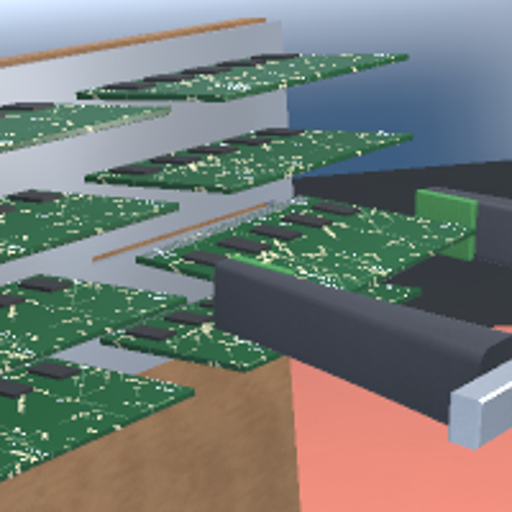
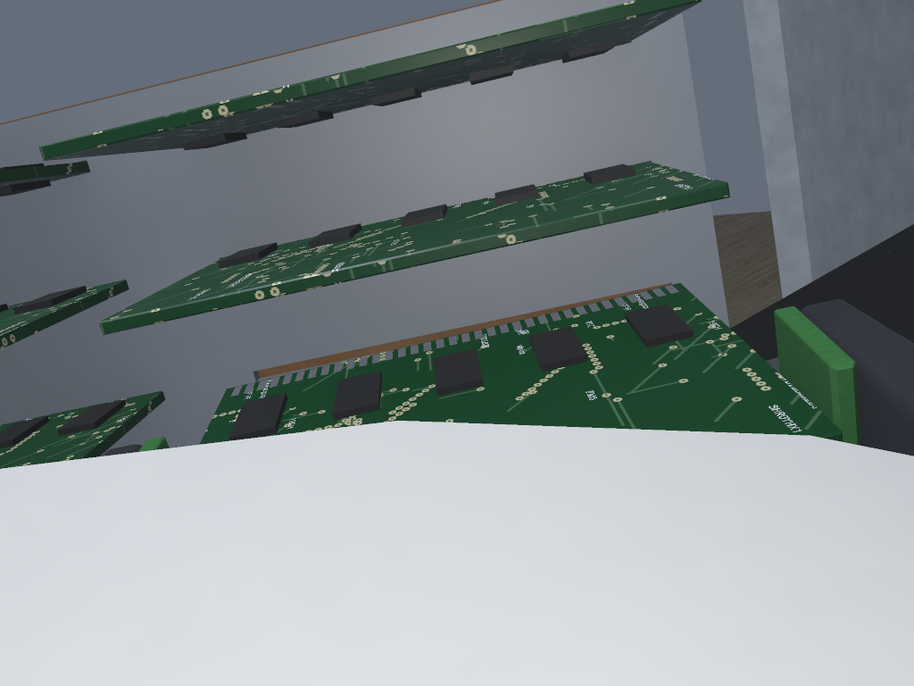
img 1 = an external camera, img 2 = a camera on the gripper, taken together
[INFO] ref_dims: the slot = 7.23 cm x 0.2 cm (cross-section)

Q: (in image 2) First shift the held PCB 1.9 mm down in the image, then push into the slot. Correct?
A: Not yet. Swing the held PCB's back end 6° left and 6° up in the image, pivoting on its leading end. Then make that move, and push it straight in.
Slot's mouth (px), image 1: (190, 230)
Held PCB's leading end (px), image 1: (223, 226)
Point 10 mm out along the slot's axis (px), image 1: (219, 233)
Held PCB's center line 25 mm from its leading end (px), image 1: (308, 244)
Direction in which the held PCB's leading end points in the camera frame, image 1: [-0.75, -0.15, 0.64]
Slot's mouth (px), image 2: (458, 333)
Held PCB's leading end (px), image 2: (453, 340)
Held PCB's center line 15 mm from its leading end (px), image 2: (459, 377)
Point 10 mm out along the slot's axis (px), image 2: (456, 349)
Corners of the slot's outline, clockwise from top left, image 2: (258, 370), (665, 284), (667, 295), (262, 381)
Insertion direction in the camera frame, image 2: [0.04, -0.26, 0.97]
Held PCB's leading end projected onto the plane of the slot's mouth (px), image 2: (456, 323)
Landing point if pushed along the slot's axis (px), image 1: (189, 223)
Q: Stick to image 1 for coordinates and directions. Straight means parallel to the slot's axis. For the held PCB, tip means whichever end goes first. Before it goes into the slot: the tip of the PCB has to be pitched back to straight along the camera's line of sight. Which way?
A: Away from the lens
